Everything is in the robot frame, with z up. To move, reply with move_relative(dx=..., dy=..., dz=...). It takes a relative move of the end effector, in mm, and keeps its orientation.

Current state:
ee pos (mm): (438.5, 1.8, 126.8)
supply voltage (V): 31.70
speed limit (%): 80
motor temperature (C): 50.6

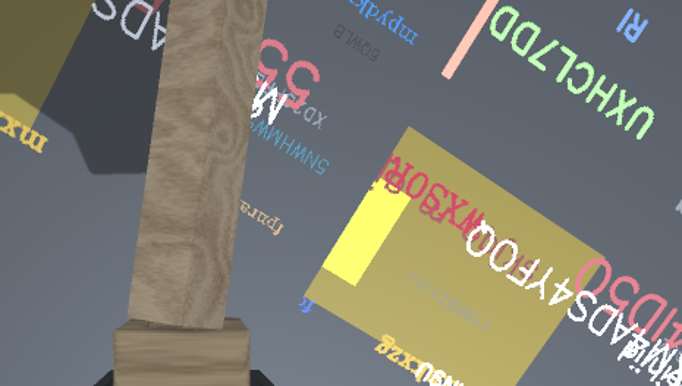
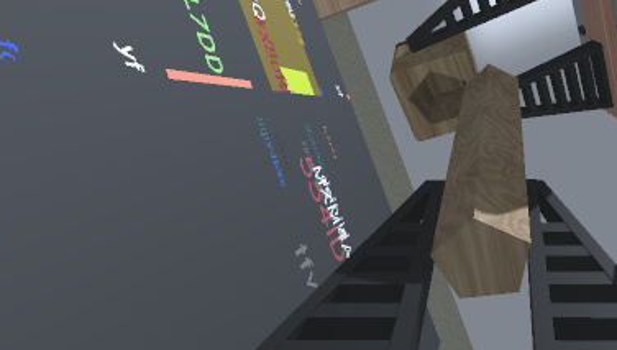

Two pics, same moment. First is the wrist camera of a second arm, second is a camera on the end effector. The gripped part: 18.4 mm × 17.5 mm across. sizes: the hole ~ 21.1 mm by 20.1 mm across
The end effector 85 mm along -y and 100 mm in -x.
move_relative(dx=-100.0, dy=-85.0, dz=0.0)
